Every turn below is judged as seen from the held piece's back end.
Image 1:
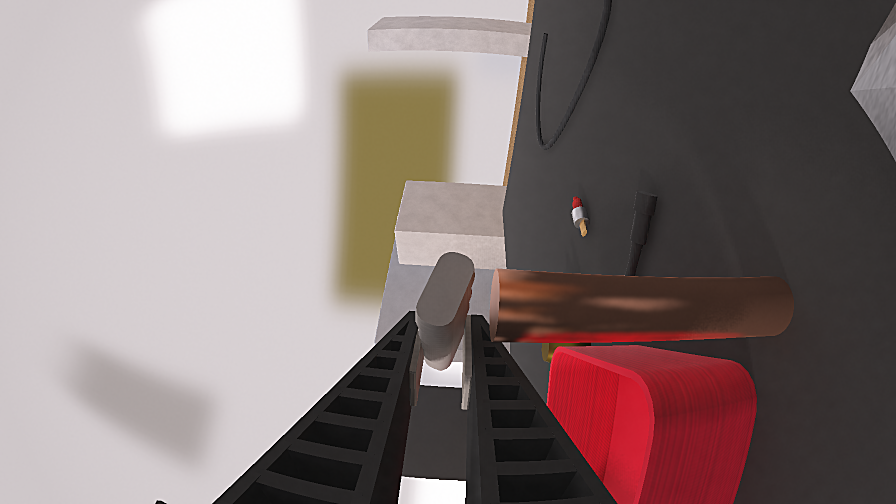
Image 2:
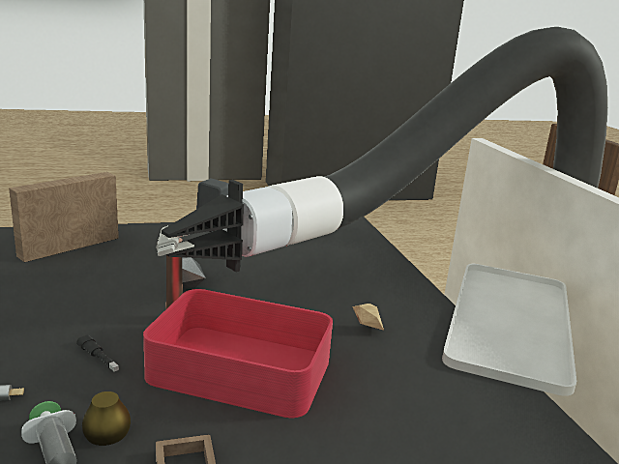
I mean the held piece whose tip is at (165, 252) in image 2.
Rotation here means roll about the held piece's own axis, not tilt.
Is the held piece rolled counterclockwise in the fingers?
No
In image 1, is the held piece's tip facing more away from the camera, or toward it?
Away
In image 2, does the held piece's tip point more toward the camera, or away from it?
Toward
